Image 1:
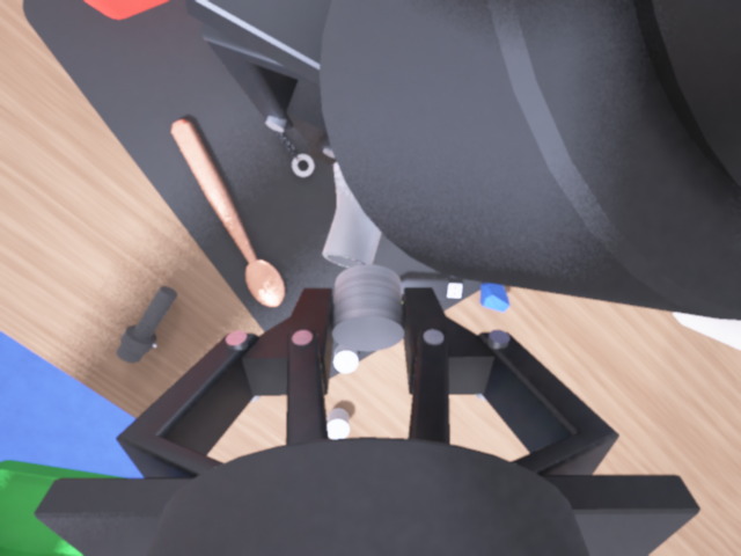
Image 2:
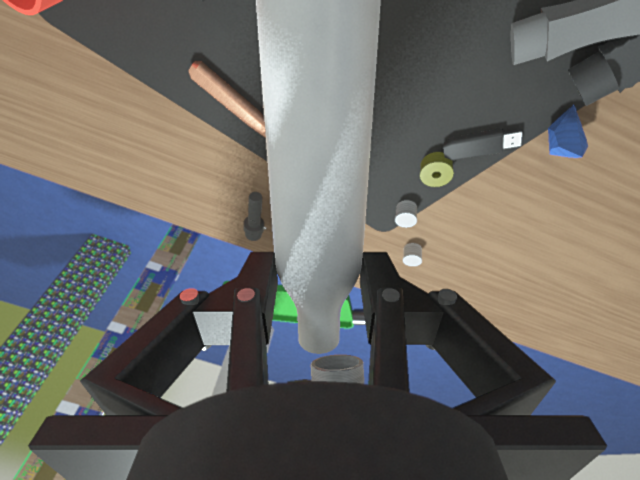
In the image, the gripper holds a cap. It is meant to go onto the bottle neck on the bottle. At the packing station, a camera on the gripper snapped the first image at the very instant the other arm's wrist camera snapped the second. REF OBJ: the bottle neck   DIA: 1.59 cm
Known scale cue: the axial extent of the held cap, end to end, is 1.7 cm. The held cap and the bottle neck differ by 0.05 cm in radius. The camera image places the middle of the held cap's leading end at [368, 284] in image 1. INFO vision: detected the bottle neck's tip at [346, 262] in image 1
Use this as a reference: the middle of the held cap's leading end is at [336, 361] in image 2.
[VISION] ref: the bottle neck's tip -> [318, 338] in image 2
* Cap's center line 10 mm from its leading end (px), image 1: [368, 312]
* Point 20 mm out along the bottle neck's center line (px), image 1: [327, 323]
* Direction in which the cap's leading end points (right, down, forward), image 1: [-0.01, -0.80, 0.61]
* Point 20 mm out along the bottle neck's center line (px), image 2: [319, 374]
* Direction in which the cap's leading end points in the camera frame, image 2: [-0.06, -1.00, 0.05]
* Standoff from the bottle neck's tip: 5.3 mm
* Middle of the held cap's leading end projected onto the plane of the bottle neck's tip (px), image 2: [337, 351]
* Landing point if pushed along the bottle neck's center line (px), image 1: [373, 267]
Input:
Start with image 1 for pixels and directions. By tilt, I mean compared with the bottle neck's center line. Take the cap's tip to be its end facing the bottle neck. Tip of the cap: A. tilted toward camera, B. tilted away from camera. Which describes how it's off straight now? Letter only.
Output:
B
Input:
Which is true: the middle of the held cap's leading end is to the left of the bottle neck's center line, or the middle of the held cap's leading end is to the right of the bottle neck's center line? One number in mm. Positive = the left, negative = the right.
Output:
-8.5
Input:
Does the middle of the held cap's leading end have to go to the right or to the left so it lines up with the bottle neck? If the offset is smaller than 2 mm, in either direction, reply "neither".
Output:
Left
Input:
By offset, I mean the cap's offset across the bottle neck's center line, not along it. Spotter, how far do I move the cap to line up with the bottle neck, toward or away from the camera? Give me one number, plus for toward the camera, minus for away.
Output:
-4.1 mm
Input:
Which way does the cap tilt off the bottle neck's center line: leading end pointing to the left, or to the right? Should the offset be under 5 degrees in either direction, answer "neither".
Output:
Left
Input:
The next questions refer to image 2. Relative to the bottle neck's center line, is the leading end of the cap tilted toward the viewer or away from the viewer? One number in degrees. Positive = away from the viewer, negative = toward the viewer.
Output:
31
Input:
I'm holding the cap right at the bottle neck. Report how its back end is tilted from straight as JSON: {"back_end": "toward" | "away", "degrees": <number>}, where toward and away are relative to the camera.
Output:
{"back_end": "toward", "degrees": 31}
